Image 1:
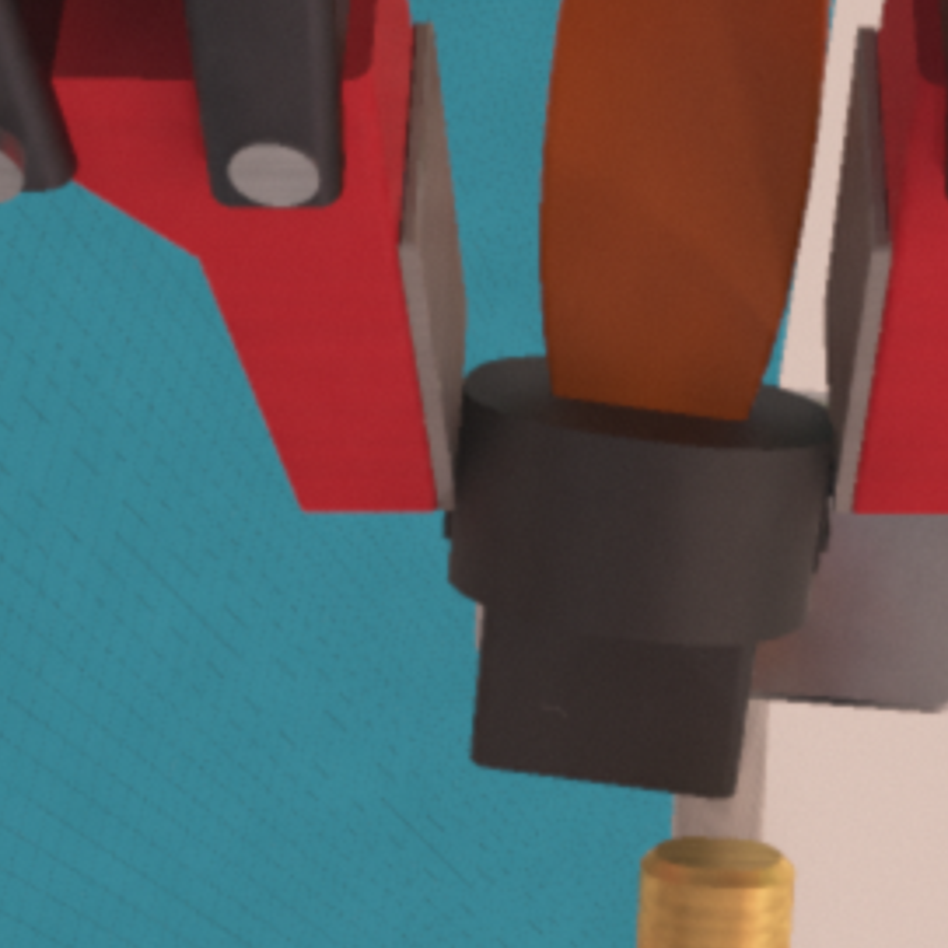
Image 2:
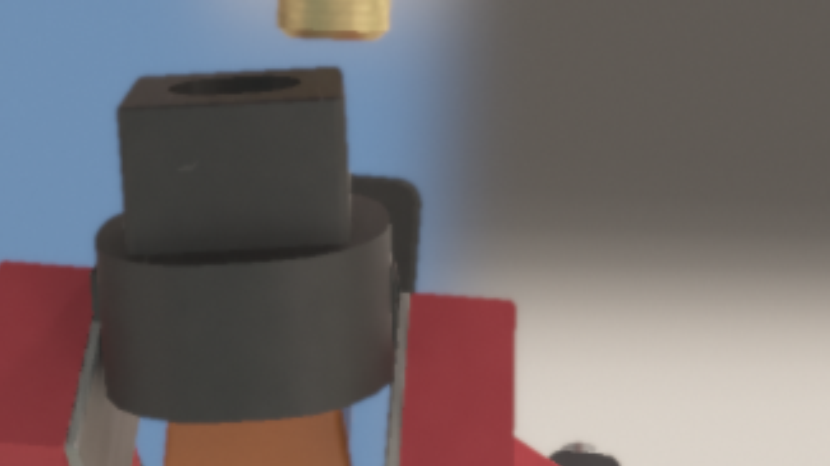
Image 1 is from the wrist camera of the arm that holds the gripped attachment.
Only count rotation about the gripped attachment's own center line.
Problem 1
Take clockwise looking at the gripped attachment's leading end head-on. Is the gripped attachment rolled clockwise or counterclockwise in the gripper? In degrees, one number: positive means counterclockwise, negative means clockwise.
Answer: 4.3
